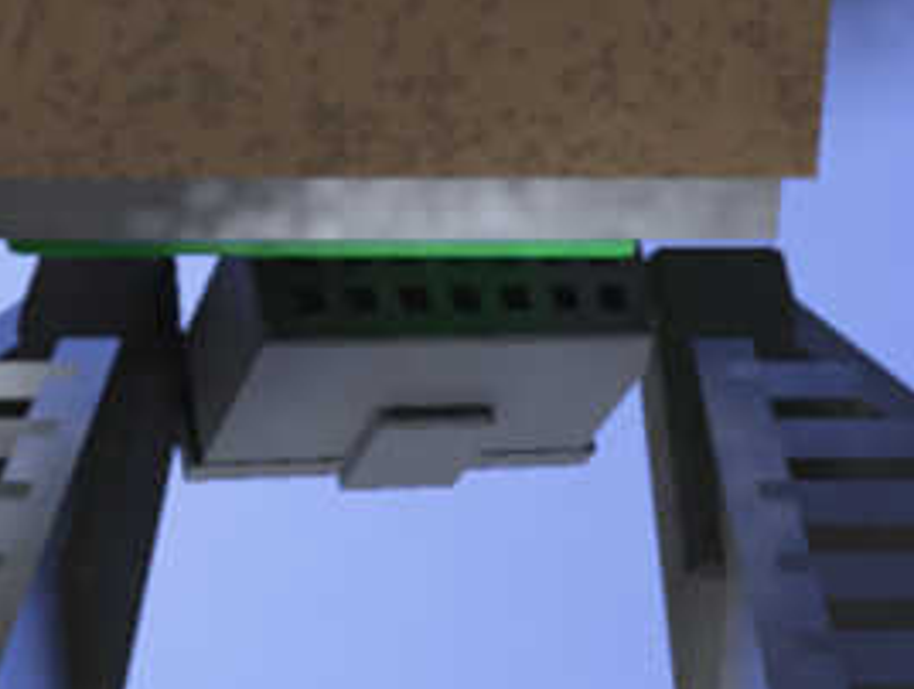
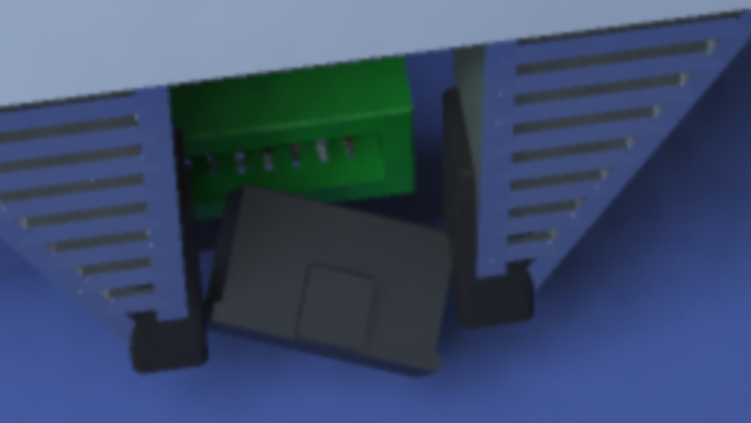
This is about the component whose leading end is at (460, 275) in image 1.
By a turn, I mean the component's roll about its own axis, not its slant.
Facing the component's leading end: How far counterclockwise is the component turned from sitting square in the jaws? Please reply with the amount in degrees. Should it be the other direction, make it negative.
+13
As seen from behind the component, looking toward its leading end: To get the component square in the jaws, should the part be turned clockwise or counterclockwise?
counterclockwise
